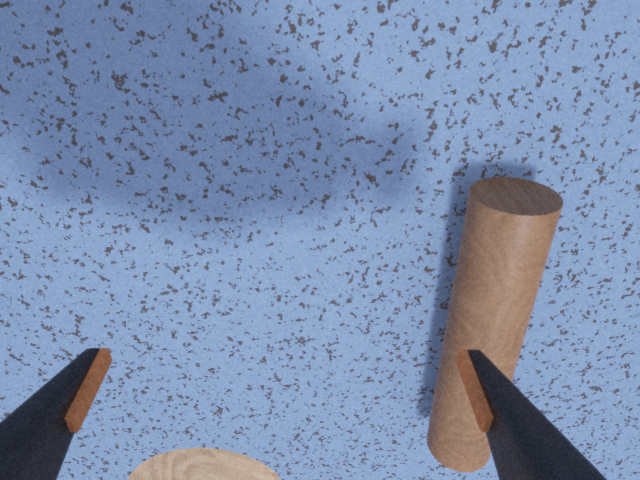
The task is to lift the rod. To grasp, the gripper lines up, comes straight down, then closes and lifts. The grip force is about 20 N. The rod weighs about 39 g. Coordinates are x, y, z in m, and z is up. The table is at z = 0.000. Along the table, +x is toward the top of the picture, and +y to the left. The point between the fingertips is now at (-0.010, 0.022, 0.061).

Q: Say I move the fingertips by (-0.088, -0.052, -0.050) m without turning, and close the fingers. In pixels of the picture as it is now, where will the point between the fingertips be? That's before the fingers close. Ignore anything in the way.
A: (424, 419)

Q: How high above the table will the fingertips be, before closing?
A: 0.011 m

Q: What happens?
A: It's held firmly, and lifts cleanly.
